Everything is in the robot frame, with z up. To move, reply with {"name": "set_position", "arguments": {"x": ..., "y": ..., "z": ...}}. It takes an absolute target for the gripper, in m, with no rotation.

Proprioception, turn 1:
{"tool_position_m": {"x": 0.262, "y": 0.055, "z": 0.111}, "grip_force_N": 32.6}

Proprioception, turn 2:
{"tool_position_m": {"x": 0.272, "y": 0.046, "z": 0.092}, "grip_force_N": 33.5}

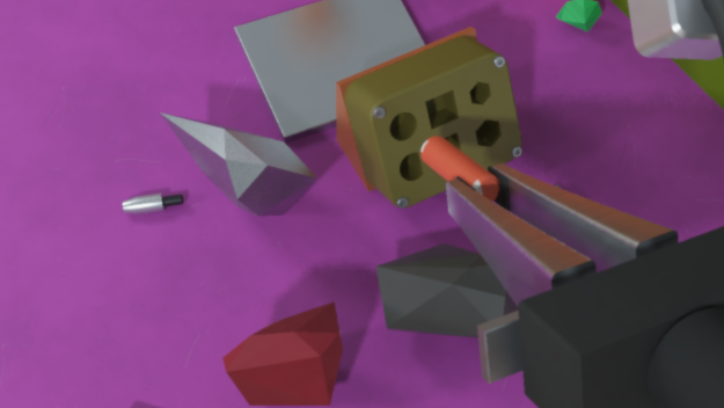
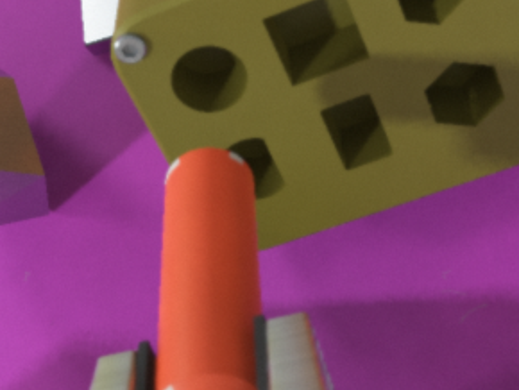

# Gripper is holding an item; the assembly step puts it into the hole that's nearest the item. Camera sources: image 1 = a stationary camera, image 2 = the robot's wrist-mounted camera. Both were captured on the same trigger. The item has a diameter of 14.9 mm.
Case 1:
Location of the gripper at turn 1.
{"x": 0.262, "y": 0.055, "z": 0.111}
